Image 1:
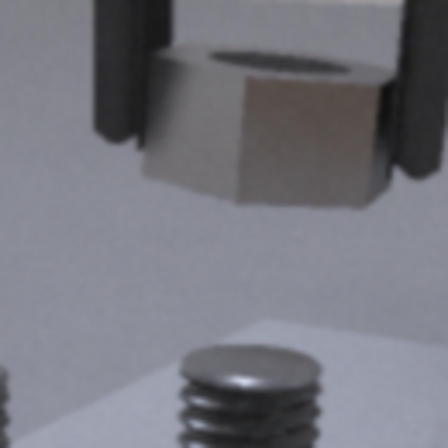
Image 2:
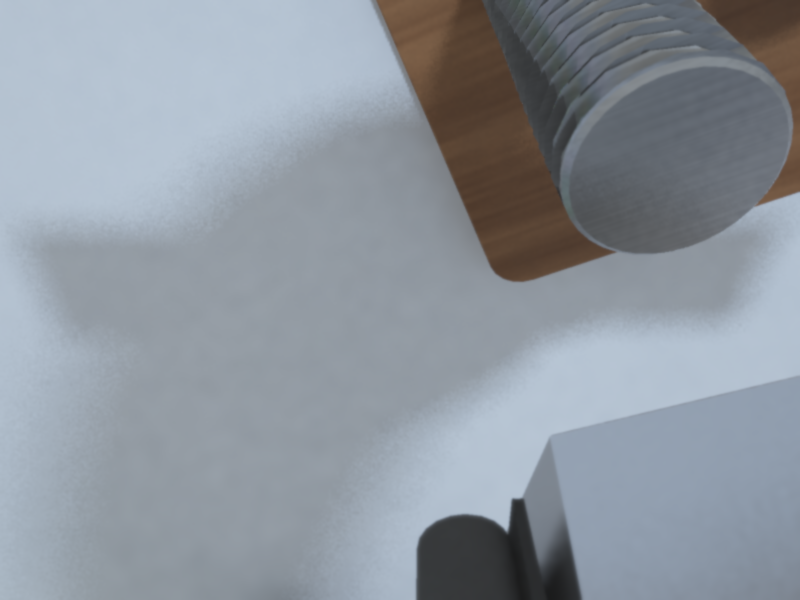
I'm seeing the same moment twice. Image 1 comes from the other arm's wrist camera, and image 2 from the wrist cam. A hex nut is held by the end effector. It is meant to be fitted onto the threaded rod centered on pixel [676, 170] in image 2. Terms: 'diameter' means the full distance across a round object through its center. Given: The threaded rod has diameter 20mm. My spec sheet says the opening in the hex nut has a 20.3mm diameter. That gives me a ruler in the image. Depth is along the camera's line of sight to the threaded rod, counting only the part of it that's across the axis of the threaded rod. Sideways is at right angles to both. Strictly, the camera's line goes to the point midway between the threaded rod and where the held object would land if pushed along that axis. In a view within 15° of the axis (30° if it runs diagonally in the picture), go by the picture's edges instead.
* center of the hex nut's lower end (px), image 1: (269, 183)
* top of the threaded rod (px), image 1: (251, 360)
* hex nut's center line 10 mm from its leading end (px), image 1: (275, 113)
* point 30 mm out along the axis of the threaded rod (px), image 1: (261, 138)
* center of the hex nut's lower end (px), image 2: (707, 516)
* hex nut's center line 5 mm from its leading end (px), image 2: (729, 574)
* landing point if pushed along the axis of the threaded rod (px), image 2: (632, 334)
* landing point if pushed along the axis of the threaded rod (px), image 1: (263, 325)

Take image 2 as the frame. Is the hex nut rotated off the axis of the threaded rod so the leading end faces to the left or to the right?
right

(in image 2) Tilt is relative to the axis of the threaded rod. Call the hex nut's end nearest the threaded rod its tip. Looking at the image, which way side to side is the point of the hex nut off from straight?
Right

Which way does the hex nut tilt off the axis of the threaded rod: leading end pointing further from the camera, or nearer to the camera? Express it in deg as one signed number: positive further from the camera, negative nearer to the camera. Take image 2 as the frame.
2

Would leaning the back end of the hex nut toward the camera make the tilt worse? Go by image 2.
Yes

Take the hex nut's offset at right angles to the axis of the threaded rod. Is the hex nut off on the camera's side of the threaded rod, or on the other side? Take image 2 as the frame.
the other side

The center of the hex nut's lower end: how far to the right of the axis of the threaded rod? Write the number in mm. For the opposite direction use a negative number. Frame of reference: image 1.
1
